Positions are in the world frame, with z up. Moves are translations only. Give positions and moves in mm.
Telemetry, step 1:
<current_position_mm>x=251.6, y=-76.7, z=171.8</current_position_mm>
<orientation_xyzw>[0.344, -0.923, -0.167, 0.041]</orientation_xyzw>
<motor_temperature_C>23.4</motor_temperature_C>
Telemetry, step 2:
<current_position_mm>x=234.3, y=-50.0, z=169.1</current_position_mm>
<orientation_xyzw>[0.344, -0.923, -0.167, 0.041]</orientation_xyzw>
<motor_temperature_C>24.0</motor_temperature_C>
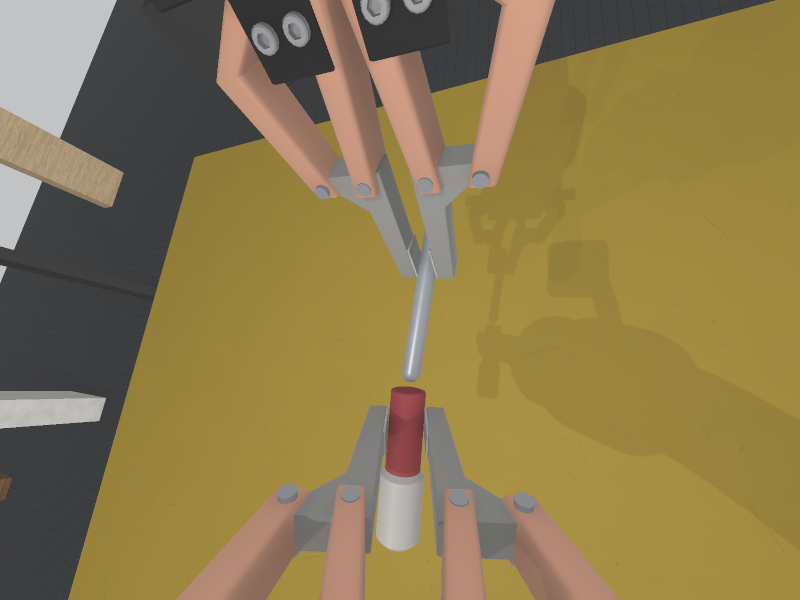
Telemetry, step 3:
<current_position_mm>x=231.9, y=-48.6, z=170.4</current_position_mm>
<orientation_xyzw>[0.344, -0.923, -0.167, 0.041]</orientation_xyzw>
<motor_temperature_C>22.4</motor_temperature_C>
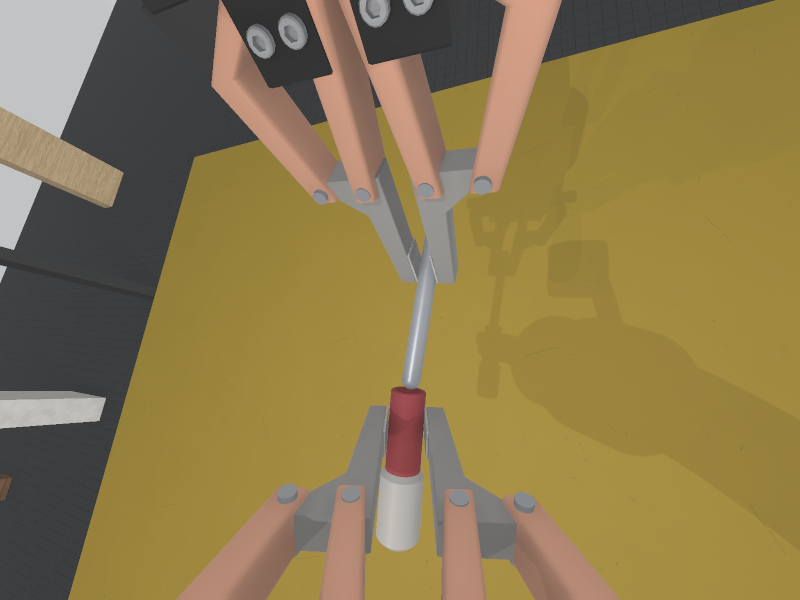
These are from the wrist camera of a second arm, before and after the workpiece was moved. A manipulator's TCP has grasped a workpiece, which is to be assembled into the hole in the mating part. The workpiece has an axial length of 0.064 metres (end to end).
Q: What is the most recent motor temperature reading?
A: 22.4 C

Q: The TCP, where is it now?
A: x=231.9, y=-48.6, z=170.4

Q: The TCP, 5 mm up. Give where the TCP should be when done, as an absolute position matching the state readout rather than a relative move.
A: x=231.9, y=-48.6, z=175.4

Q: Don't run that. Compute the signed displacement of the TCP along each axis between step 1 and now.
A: x=-19.7, y=28.1, z=-1.4
